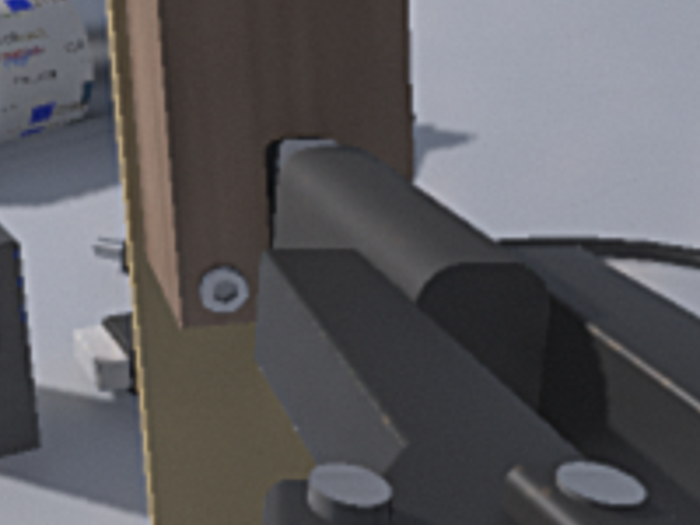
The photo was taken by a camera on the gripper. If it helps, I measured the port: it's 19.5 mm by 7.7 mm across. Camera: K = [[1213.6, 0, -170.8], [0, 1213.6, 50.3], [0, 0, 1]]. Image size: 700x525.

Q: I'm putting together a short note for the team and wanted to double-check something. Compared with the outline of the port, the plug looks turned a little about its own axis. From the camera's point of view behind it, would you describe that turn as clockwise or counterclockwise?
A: Clockwise

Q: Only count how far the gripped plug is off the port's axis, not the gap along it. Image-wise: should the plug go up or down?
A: Down

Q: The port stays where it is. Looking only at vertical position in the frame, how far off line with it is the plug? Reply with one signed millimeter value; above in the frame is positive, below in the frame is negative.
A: +1 mm

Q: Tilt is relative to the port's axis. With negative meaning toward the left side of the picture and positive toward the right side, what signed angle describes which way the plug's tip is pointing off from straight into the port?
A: -3°

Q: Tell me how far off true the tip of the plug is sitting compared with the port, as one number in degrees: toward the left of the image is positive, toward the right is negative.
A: 3°
